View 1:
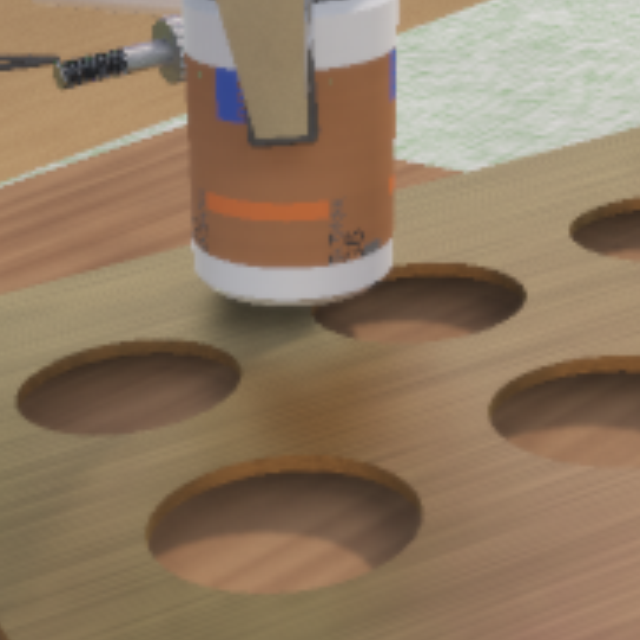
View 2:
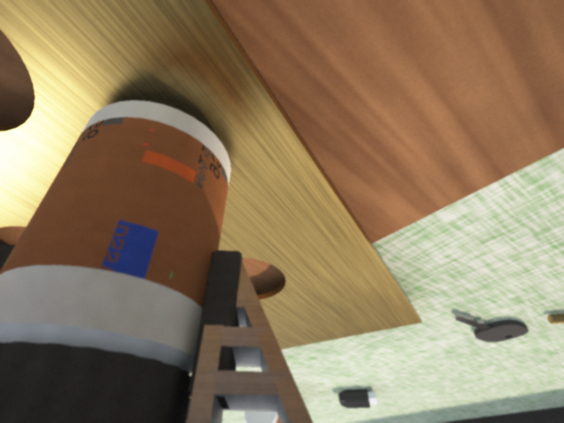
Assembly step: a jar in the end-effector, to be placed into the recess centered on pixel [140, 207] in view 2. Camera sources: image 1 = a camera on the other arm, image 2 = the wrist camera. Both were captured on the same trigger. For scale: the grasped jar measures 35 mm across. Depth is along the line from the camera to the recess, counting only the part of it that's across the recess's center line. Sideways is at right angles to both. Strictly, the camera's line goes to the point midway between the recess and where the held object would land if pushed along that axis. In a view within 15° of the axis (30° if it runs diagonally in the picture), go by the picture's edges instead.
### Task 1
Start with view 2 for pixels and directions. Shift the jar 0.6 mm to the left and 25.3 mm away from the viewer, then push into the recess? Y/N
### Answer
No. Tilt the jar's rear end 4.3° toward the viewer, pivoting on its leading end. Then make that move, and slide it straight in.
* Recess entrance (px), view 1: (417, 300)
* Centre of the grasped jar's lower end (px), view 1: (293, 272)
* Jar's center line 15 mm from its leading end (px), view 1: (291, 190)
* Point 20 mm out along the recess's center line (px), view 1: (411, 185)
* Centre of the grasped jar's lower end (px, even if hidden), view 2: (162, 156)
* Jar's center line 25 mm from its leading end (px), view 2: (134, 239)
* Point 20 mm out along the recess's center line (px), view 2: (120, 262)
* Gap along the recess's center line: 1.7 mm
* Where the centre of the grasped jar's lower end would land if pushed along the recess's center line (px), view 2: (164, 151)
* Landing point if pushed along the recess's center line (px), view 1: (293, 281)
